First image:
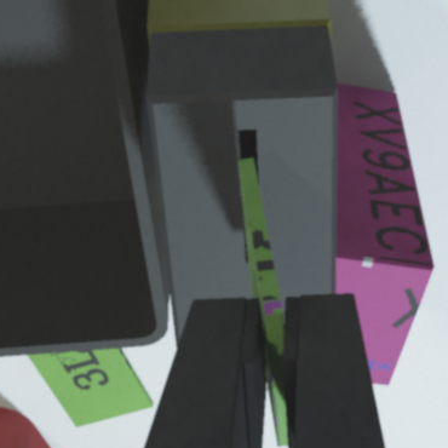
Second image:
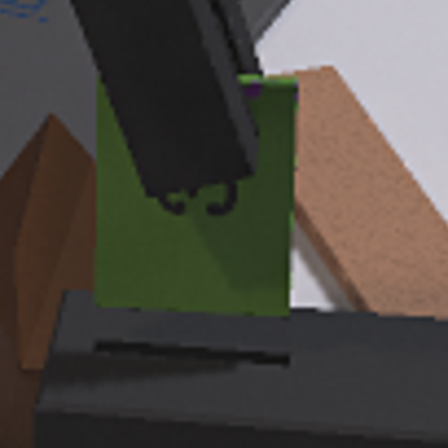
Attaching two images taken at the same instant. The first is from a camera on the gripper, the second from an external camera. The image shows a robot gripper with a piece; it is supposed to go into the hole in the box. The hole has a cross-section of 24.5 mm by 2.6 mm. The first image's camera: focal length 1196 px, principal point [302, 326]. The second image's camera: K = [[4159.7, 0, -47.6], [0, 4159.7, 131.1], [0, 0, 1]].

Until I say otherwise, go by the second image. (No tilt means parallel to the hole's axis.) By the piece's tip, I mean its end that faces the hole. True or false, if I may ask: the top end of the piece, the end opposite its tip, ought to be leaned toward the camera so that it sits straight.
True
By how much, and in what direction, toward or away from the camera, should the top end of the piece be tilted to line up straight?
5° toward the camera
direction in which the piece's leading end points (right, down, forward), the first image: [-0.14, -0.67, 0.73]
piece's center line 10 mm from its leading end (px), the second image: [194, 237]
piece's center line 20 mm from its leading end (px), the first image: [268, 319]
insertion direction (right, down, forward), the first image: [-0.06, -0.68, 0.73]
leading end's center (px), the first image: [252, 226]
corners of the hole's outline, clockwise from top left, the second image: [95, 339], [291, 354], [289, 366], [92, 351]
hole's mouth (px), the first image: [250, 199]
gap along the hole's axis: 7 mm
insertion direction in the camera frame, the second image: [0.02, 0.86, 0.52]
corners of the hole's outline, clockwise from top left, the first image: [238, 130], [256, 129], [262, 262], [245, 263]
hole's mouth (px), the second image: [191, 352]
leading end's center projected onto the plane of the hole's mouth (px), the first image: [250, 199]
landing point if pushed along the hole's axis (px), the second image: [191, 352]
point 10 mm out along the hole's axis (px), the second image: [192, 285]
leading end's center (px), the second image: [192, 308]
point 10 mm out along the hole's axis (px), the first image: [252, 241]
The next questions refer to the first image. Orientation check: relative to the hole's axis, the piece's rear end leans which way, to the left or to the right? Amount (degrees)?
5° right
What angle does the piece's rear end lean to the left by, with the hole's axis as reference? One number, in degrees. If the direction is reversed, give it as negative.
-5
